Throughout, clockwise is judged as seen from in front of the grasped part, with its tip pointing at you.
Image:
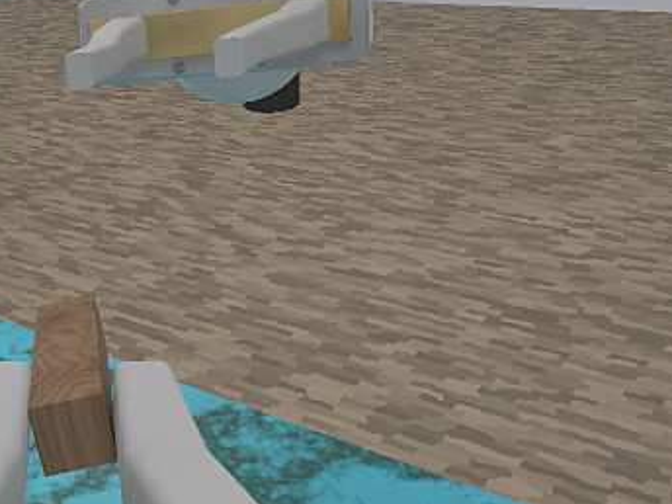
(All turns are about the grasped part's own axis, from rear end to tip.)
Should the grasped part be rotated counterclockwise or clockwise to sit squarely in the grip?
counterclockwise
